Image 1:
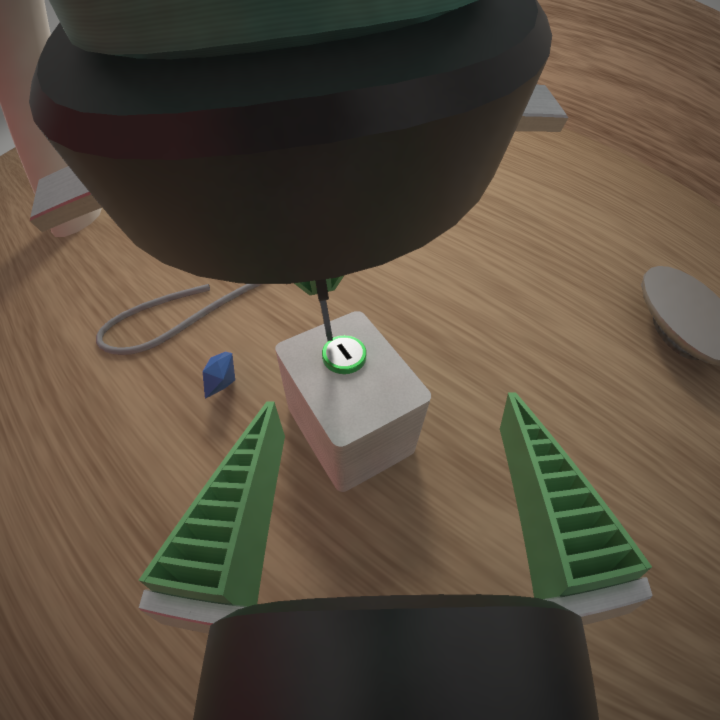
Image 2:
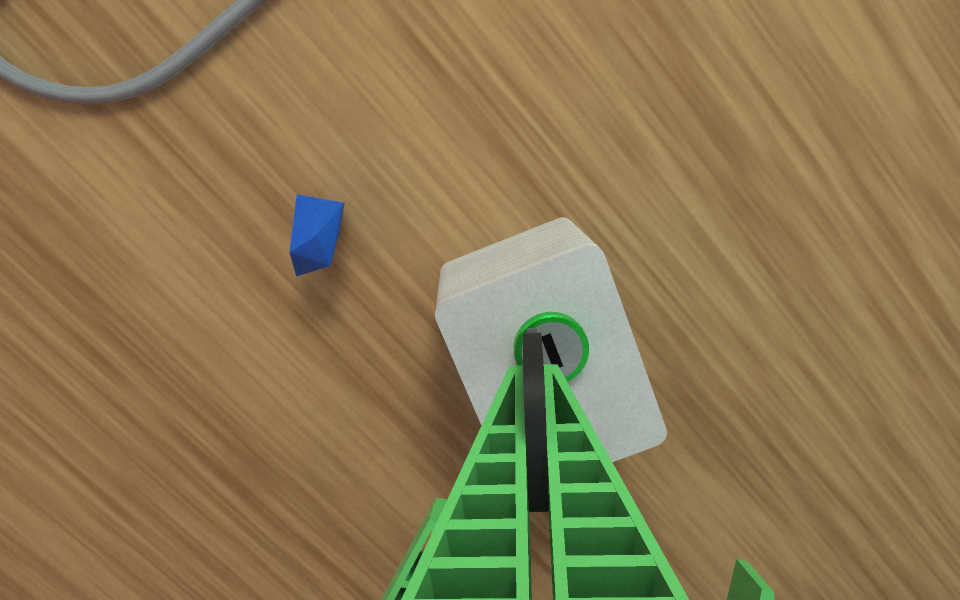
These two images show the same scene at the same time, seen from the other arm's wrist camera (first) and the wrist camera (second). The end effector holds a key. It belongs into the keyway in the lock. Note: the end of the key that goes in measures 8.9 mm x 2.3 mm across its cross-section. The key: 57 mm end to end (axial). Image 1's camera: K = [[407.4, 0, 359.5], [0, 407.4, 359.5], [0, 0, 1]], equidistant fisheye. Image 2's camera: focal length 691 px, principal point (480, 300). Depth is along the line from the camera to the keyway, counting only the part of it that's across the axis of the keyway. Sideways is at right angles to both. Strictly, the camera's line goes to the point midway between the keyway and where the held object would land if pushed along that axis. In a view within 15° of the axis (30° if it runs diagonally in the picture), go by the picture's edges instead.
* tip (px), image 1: (329, 337)
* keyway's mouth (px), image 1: (344, 351)
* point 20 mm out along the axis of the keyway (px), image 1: (343, 316)
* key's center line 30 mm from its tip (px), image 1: (319, 284)
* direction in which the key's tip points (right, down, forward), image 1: [0.06, 0.59, 0.81]
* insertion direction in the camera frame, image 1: [-0.02, 0.63, 0.78]
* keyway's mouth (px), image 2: (552, 351)
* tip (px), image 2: (532, 333)
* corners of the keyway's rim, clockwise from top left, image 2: (540, 336), (550, 332), (563, 366), (553, 370)
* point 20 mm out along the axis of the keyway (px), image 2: (564, 382)
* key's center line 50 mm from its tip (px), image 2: (535, 435)
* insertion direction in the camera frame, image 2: [-0.03, -0.26, 0.97]
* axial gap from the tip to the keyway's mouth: 3.2 mm
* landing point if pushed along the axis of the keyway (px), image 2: (530, 329)
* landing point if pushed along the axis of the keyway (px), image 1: (329, 342)

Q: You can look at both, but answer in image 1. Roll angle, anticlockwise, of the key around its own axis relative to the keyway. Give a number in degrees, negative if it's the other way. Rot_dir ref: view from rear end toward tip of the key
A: -18

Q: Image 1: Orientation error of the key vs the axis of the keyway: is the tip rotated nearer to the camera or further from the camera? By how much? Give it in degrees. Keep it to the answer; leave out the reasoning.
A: further, 3 degrees

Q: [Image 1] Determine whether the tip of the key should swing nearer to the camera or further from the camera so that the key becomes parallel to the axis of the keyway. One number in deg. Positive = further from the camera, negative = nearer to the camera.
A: -3

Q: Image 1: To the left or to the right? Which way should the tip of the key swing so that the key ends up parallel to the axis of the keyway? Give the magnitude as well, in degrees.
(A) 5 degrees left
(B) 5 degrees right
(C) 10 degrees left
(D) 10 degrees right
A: A

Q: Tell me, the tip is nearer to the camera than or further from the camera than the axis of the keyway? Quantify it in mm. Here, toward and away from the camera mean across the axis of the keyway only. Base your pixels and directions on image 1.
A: further, 5.0 mm
